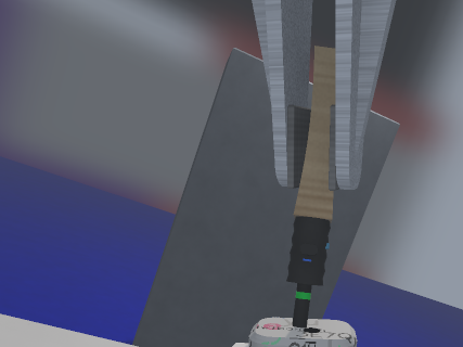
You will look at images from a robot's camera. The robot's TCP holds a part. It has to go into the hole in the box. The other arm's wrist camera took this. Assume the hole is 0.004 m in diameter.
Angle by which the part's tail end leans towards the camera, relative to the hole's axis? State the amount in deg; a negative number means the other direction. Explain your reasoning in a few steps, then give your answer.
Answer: If it were straight, the part would be seen about 73° from end-on
It's seen about 83° from end-on
Its tail end leans 83 - 73 = 10° away from the camera, so its tip points towards the camera
Answer: -10
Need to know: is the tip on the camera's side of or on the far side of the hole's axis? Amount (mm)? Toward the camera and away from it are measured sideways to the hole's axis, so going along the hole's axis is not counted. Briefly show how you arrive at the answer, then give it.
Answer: Tip at (299, 326), hole at (311, 330)
Gap along the axis ≈ 0.4 mm
Pushed straight in, it lands at (299, 328)
Its miss has a component of 1.3 px away from the camera
Scale that way ≈ 1.26 px/mm
Offset = 1.3 / 1.26 = 1.0 mm
Answer: 1.0 mm to the far side
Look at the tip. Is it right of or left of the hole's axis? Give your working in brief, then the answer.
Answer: Tip at (299, 326), hole at (311, 330)
Gap along the axis ≈ 0.4 mm
Pushed straight in, it lands at (299, 328)
Its miss has a component of 12.5 px left
Scale that way ≈ 4.11 px/mm
Offset = 12.5 / 4.11 = 3.0 mm
Answer: Left
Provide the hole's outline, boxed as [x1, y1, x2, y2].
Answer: [303, 327, 319, 332]
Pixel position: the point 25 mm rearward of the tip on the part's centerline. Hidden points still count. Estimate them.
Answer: (312, 225)
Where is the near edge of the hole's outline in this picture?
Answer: (311, 332)
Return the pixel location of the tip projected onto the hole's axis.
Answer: (311, 328)
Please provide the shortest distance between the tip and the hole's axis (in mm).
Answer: 3.2
